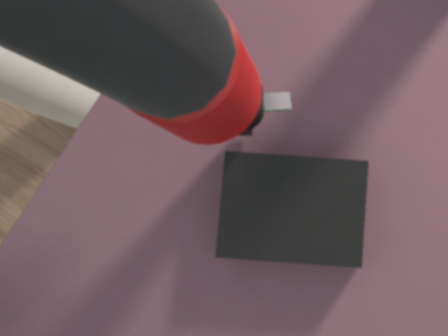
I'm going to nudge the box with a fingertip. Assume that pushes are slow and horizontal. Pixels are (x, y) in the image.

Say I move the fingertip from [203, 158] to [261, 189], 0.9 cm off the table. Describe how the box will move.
It slides along with almost no turn.
